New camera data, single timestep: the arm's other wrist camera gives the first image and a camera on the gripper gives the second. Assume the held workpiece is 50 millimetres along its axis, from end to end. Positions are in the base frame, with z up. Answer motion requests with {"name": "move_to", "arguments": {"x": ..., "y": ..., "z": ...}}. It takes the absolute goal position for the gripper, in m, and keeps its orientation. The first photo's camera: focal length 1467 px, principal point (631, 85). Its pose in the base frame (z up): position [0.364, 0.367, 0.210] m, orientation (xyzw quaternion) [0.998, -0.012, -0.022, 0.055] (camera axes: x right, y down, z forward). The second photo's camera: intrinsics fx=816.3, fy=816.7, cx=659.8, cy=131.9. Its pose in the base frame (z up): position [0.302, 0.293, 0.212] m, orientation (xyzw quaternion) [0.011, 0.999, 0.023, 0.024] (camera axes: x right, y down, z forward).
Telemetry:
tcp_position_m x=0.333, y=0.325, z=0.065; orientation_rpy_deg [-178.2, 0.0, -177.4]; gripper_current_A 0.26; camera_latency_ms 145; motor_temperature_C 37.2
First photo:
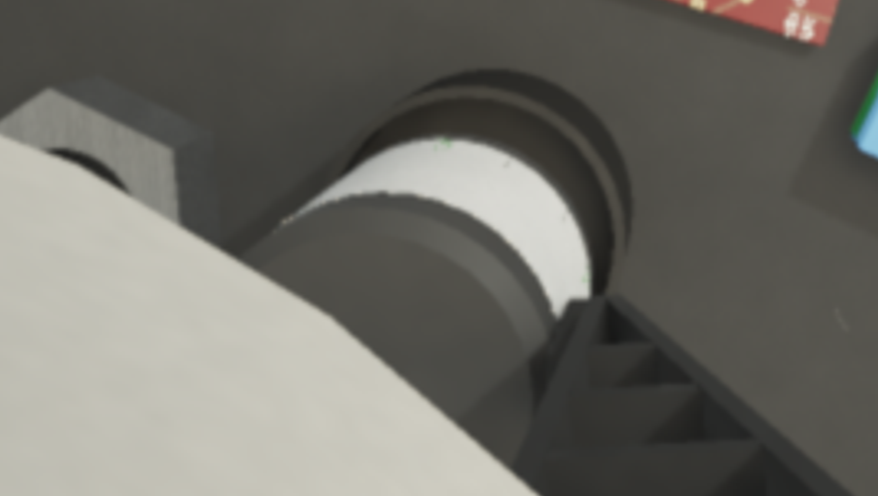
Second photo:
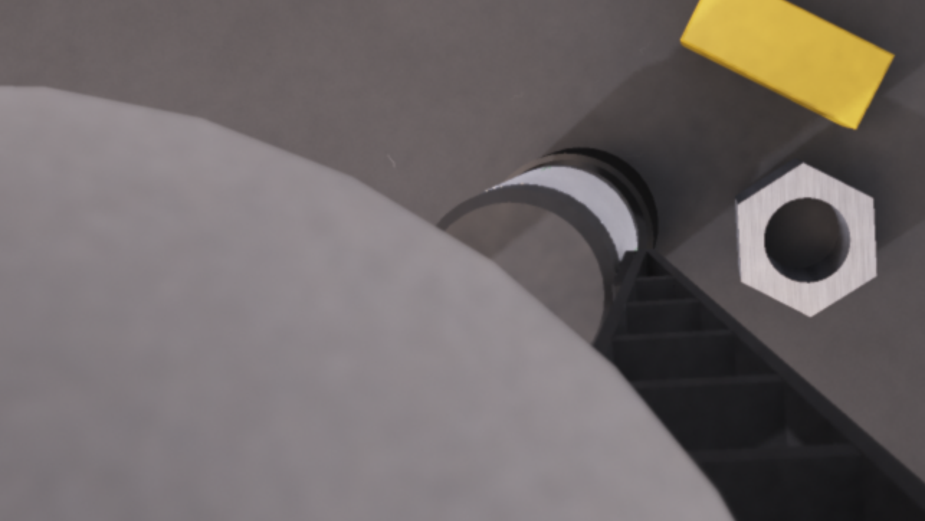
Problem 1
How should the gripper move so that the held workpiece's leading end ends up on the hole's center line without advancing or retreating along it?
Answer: {"name": "move_to", "arguments": {"x": 0.334, "y": 0.326, "z": 0.065}}
